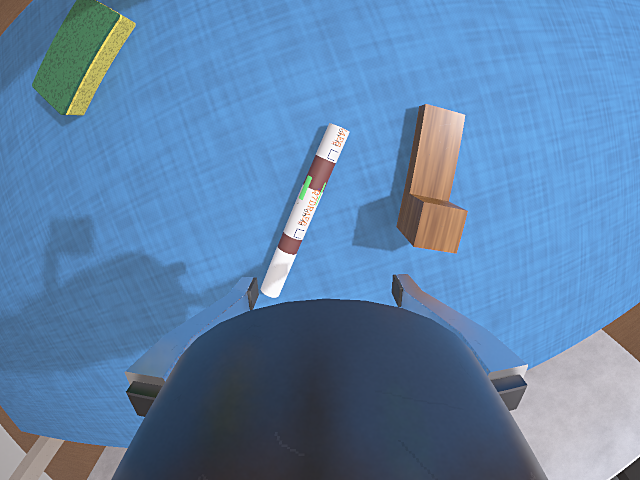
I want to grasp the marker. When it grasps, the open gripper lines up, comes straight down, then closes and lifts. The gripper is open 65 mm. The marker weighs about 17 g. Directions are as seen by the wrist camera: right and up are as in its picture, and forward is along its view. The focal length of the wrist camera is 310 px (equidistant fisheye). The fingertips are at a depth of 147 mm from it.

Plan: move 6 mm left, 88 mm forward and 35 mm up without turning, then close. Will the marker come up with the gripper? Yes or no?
Yes

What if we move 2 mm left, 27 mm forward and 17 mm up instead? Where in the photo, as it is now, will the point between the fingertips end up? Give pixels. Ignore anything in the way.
(320, 249)

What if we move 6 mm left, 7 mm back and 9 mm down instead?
(312, 306)
